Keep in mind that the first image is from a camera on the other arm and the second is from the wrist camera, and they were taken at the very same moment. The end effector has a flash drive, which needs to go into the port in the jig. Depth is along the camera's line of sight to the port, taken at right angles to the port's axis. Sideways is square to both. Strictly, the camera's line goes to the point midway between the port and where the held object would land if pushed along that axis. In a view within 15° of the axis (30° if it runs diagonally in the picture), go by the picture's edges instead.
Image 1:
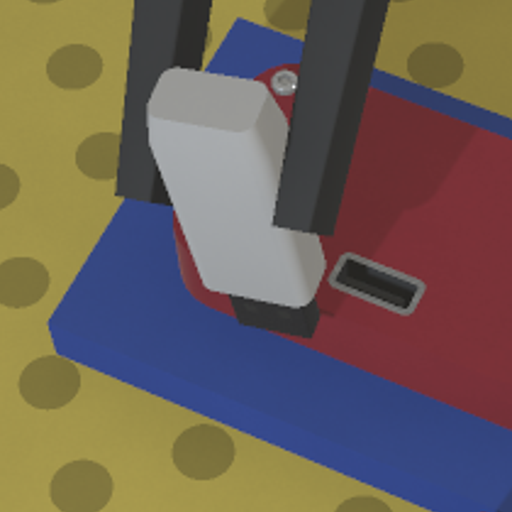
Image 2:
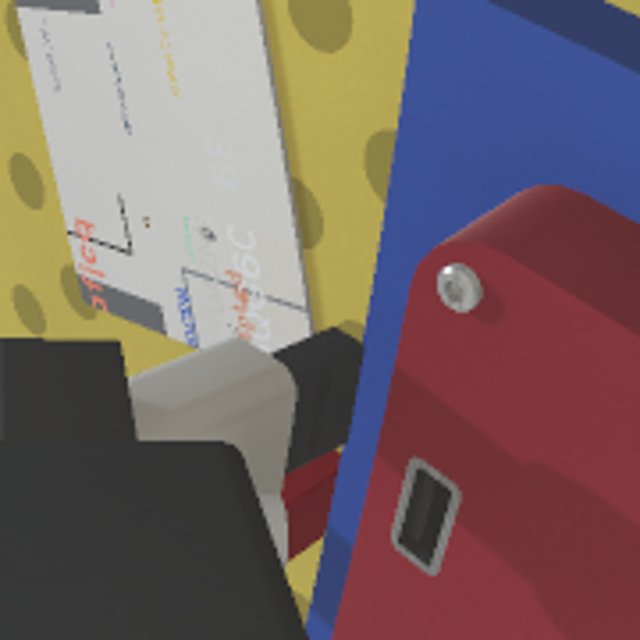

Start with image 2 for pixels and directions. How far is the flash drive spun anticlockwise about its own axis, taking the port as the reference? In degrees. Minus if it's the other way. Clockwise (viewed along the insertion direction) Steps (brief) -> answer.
Across its tip, its midline runs from [325, 374] to [358, 394]
Matched to the port, that would run from [326, 372] to [357, 397]
So it's rolled about 7° anticlockwise
=> 7
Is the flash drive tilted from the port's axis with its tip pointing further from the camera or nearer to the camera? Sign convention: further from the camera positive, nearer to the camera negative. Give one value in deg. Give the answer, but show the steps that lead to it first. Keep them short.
If it were straight, the flash drive would be seen about 54° from end-on
It's seen about 48° from end-on
Its tail end leans 54 - 48 = 6° nearer to the camera, so its tip points further from the camera
=> 6
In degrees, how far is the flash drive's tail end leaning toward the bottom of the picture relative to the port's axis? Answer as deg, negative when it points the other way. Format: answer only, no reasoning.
-5
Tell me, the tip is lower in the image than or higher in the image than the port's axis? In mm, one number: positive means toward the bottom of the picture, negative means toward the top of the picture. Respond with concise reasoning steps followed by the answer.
Tip at [341, 384], port at [424, 518]
Gap along the axis ≈ 1.0 mm
Pushed straight in, it lands at [348, 380]
Its miss has a component of 156.1 px toward the top of the picture
Scale that way ≈ 9.75 px/mm
Offset = 156.1 / 9.75 = 16.0 mm
=> -16.0
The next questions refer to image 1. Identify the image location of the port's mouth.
[376, 283]
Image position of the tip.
[279, 320]
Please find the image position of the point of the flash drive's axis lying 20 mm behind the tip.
[253, 241]
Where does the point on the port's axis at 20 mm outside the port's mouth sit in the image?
[377, 205]
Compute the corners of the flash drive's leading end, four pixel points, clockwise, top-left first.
[248, 300], [321, 315], [311, 340], [238, 324]
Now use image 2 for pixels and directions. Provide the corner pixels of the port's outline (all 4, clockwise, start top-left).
[417, 465], [453, 491], [430, 568], [397, 542]
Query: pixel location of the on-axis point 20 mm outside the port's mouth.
[283, 624]
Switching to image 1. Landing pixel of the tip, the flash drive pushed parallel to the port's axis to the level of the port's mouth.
[280, 323]
